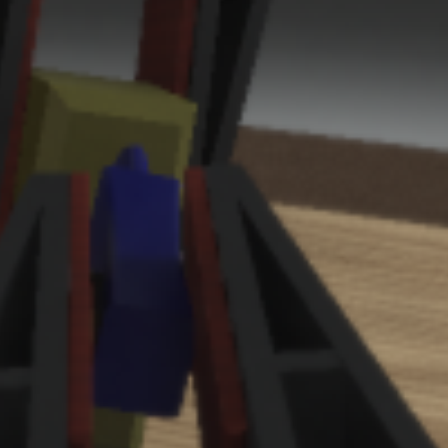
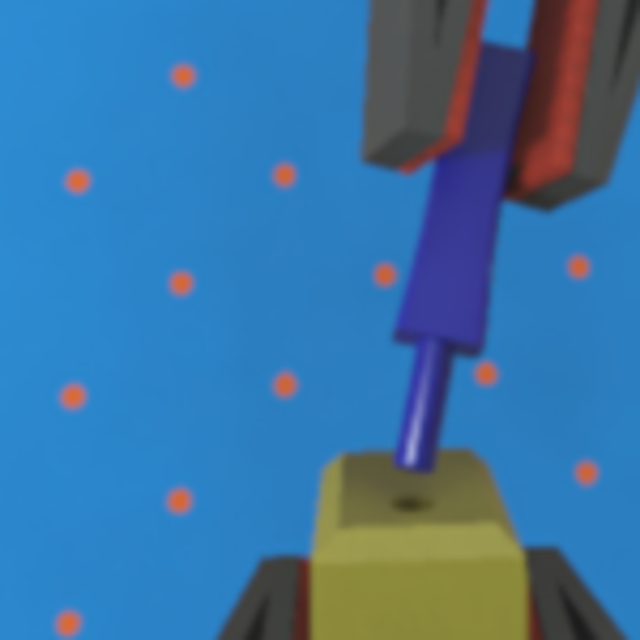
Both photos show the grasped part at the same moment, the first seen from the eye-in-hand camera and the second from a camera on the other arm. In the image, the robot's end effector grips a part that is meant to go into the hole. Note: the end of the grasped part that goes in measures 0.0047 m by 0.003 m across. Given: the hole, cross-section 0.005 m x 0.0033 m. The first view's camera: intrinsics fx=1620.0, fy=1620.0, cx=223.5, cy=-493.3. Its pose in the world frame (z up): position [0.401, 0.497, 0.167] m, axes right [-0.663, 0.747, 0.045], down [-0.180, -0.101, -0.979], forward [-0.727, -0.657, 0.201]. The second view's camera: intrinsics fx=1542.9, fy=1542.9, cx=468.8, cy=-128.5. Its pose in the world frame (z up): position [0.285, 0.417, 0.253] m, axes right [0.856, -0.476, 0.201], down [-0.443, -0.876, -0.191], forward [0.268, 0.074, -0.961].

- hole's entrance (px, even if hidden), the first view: (114, 194)
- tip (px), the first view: (129, 169)
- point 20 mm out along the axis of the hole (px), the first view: (188, 245)
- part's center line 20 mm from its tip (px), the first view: (137, 280)
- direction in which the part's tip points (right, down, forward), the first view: [-0.09, -0.02, 1.00]
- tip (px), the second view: (413, 469)
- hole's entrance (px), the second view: (413, 503)
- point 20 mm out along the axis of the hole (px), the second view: (410, 221)
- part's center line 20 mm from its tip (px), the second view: (465, 195)
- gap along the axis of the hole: 2.9 mm
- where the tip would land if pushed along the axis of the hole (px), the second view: (414, 512)
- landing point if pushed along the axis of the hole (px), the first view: (120, 163)
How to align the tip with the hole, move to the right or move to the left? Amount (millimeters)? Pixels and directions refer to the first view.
left, 0.5 mm
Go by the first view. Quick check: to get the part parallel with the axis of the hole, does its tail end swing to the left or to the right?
right
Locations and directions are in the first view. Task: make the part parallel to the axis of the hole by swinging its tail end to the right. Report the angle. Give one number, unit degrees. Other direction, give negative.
15
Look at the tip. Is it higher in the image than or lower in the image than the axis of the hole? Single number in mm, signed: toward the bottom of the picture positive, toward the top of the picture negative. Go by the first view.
-2.6
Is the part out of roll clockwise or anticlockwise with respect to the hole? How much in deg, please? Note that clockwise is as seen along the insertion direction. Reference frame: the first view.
0°
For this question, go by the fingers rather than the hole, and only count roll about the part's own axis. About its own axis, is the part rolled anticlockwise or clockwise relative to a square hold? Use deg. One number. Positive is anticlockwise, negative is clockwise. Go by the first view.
-14
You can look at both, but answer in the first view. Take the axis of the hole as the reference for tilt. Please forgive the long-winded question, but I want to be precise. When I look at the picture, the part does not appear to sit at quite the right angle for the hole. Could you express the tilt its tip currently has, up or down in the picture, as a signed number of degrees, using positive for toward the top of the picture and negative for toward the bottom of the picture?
+13°
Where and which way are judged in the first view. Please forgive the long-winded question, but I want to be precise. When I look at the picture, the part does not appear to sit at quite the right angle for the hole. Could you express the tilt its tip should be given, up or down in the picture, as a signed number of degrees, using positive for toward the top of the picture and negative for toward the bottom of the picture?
-13°
